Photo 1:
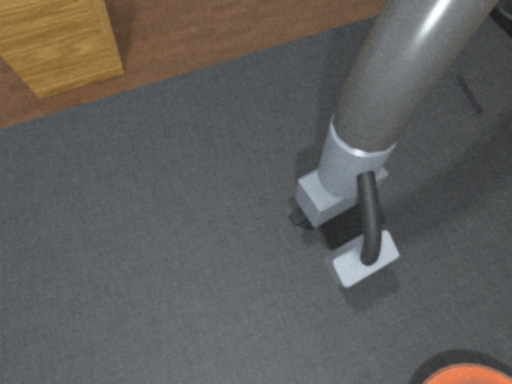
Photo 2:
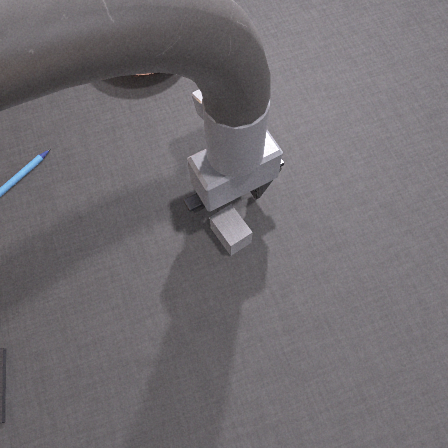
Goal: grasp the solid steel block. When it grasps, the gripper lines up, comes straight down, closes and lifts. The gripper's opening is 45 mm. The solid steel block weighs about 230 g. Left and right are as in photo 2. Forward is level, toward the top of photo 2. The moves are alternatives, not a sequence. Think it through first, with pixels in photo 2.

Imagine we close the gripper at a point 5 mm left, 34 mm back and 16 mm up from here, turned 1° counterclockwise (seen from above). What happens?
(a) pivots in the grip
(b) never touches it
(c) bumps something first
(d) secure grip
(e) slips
Open fingertips: (209, 237) and (248, 217)
Their height above the table: 24 mm
Way in: clear.
The fingers overlap it by 4 mm from their tips.
Width at the pads: 26 mm
Once gripped, the pads press on it head-on.
Weight: about 230 g
Center of mass: (230, 230), 0 mm horizontally from the middle of where it's gripped
The pads can hold that.
Answer: d

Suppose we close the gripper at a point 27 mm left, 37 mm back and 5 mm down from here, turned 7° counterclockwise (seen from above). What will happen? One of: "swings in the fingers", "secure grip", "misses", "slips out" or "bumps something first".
Open fingertips: (191, 249) and (226, 226)
Their height above the table: 3 mm
Way in: a finger hits the solid steel block at (223, 211).
Answer: bumps something first
